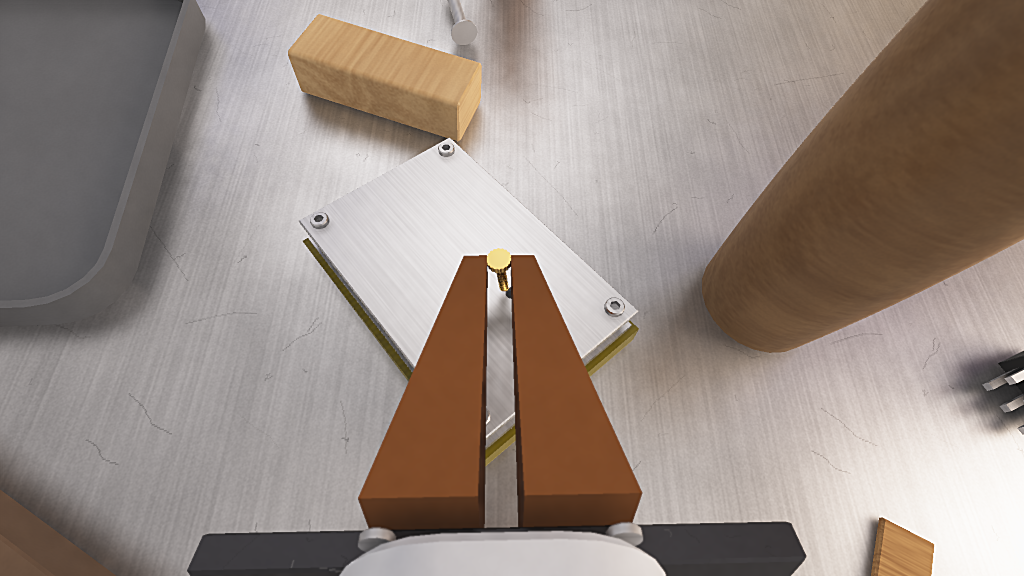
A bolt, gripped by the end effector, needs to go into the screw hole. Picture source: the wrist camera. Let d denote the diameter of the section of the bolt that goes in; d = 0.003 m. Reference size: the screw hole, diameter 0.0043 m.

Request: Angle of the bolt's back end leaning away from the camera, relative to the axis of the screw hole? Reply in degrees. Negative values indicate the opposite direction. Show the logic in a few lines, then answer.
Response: If it were straight, the bolt would be seen about 31° from end-on
It's seen about 30° from end-on
Its back end leans 31 - 30 = 1° towards the camera, so its leading end points away from the camera
Answer: -1

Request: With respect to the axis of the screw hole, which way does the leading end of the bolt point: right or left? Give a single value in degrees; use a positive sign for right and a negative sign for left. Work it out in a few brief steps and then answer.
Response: Leading end at [504, 287]
10 mm back along its center line: [501, 270]
If it were straight, that would be at [504, 270]
The difference has a component of 3.2 px left
At about 3.41 px/mm, that's 3.2 / 3.41 = 0.9 mm
Its back end leans asin(0.9 / 10) = 5° that way, so its leading end points right
Answer: 5
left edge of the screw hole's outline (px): [505, 292]
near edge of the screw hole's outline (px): [511, 298]
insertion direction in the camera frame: [-0.02, 0.51, 0.86]
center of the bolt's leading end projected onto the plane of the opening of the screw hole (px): [504, 293]
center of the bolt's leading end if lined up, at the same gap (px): [512, 287]
